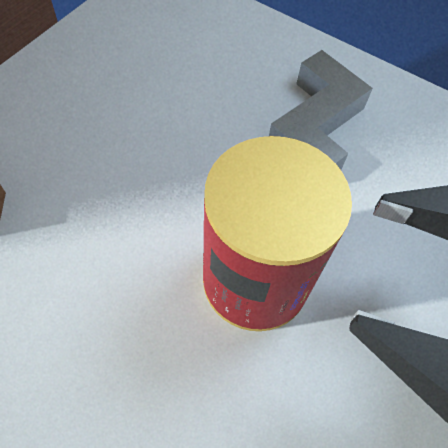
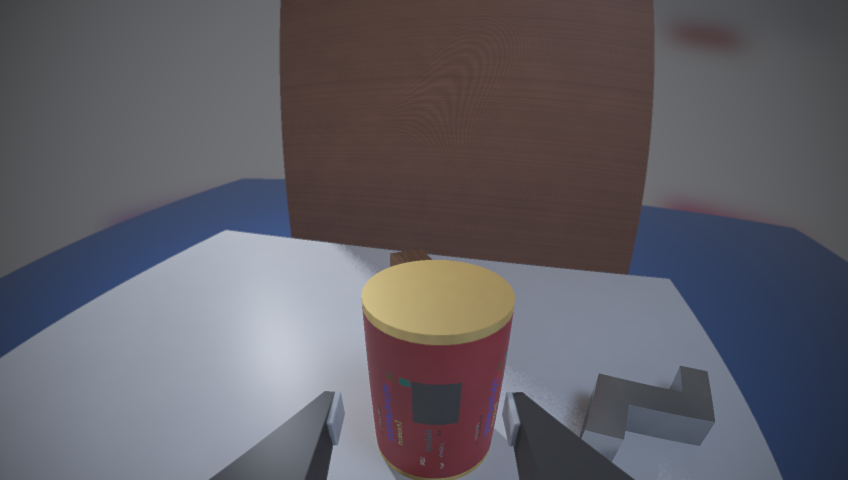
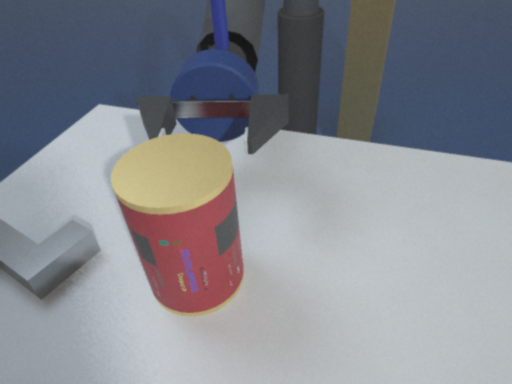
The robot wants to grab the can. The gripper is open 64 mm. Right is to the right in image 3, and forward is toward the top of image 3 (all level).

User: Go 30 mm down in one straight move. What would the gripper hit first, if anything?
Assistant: Nothing
